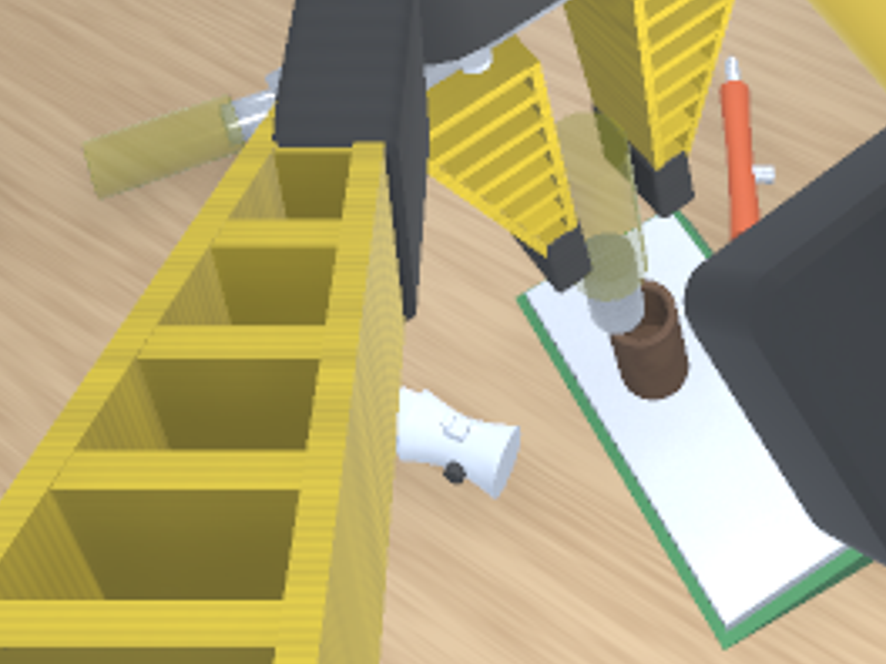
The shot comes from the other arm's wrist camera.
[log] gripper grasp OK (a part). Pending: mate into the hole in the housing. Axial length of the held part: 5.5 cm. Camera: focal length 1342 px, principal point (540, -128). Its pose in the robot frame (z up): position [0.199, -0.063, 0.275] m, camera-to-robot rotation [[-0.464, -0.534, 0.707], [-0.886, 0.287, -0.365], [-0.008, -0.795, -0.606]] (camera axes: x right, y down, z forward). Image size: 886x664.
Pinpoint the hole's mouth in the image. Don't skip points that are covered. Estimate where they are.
(639, 311)
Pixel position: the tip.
(617, 310)
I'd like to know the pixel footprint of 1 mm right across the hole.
4.8
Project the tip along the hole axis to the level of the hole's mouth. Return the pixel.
(623, 330)
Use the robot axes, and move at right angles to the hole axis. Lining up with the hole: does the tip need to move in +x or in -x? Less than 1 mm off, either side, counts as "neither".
+x
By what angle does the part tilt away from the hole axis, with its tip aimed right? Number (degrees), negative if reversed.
-2
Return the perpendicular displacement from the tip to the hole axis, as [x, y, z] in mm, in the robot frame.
[1.8, -5.1, 1.0]
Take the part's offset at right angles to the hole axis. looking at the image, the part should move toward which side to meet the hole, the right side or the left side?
the right side
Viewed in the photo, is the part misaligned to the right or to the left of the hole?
Left
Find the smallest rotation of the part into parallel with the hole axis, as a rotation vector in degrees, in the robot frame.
[-2, 0, 0]
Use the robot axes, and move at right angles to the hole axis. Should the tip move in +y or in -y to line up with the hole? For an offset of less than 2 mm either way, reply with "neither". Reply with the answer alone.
-y
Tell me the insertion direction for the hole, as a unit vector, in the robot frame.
[0.00, -0.19, -0.98]
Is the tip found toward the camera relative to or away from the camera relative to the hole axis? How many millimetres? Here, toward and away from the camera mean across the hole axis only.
toward, 3 mm
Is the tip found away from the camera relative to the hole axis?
no
